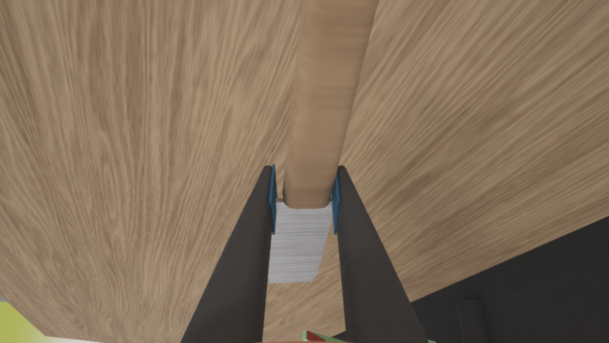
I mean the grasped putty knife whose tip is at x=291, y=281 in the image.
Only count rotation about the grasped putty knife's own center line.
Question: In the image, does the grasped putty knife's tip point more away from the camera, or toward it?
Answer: Away
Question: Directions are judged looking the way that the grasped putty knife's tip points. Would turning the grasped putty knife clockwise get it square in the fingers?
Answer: Yes
